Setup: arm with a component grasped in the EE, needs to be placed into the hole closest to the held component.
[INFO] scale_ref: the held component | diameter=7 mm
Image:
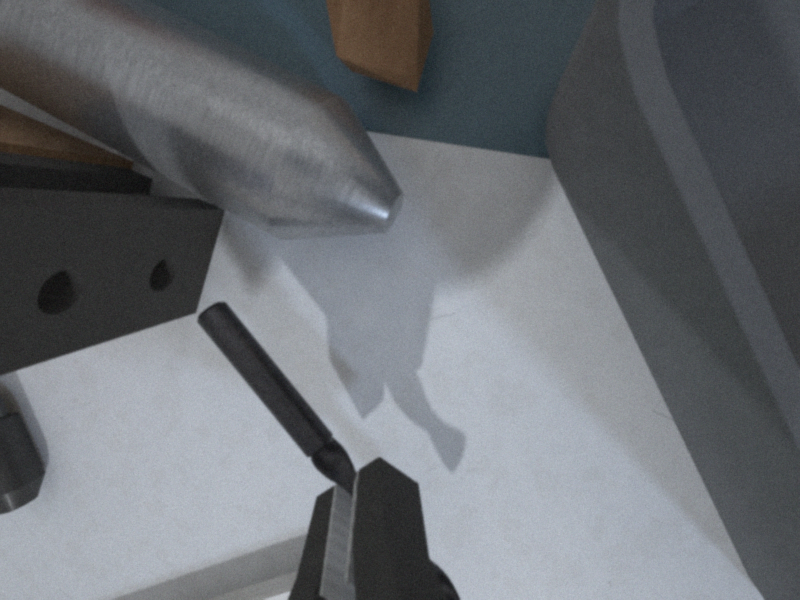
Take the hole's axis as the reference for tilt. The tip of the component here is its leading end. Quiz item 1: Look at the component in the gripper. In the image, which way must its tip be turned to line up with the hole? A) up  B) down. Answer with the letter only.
B
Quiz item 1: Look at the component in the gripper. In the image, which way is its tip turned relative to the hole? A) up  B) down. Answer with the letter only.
A
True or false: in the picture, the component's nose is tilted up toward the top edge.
True
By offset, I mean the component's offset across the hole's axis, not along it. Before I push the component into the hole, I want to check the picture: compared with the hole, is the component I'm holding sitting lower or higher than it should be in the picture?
lower
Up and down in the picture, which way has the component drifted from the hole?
Down
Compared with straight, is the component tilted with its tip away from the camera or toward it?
It's tilted with its tip toward the camera.
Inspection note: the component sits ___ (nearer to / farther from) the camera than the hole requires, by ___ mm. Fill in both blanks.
Nearer to, 0.7 mm
